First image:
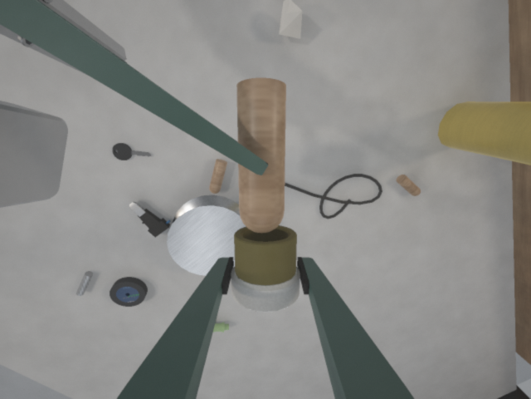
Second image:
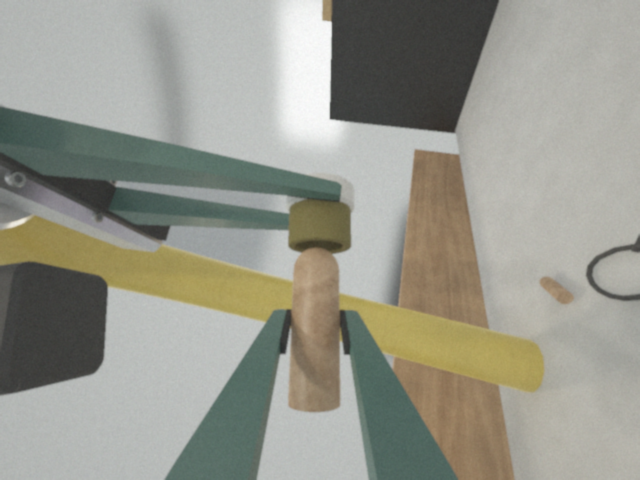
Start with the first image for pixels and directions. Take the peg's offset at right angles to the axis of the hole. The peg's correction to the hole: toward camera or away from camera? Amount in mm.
Away from camera, 1 mm.
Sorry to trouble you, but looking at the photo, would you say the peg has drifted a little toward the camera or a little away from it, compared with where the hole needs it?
toward
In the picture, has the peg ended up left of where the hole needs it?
Yes
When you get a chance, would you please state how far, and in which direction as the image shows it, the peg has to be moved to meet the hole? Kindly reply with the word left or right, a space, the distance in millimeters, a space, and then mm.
right 1 mm
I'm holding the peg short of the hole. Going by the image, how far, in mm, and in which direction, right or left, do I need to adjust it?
1 mm, right
